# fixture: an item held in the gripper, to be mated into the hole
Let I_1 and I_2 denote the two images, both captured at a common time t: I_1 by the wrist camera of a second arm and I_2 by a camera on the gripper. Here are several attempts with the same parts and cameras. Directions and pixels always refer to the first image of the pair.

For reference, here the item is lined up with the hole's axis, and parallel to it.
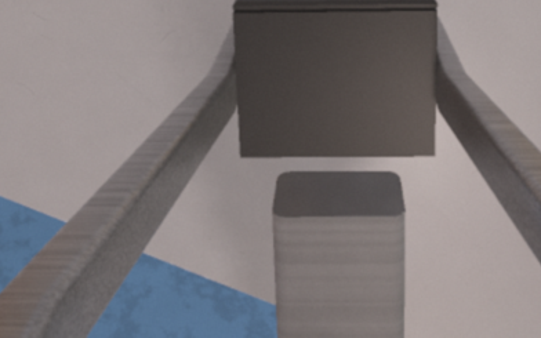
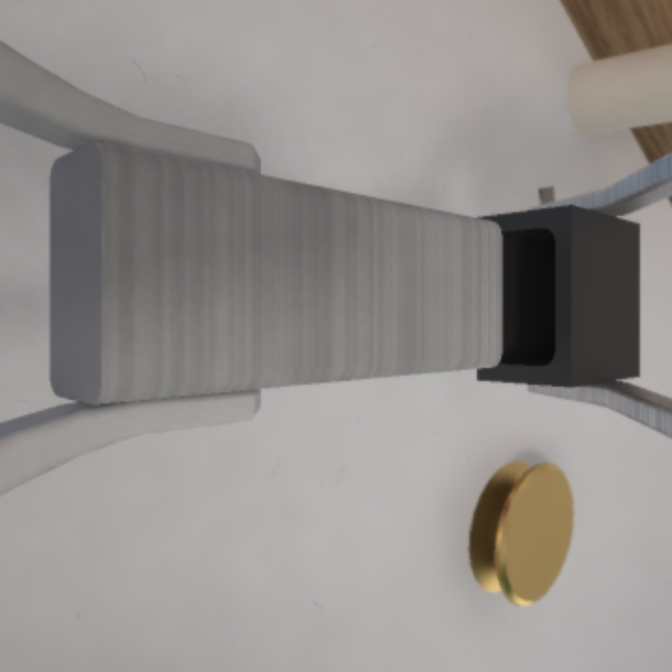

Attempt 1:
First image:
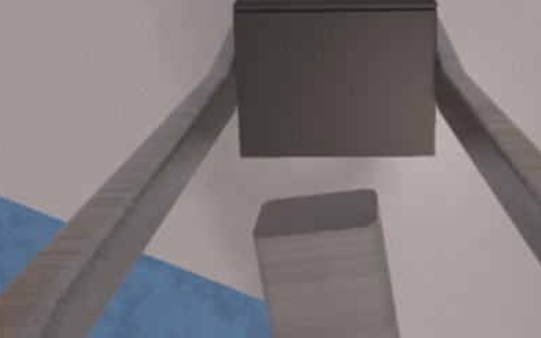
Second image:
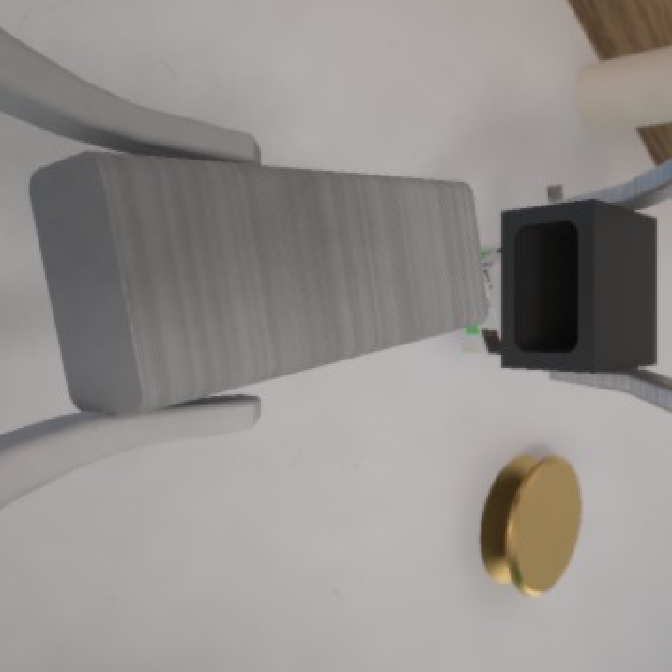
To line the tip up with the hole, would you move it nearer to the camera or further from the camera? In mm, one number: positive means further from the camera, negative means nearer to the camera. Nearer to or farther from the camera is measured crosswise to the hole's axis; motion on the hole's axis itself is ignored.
-7.1
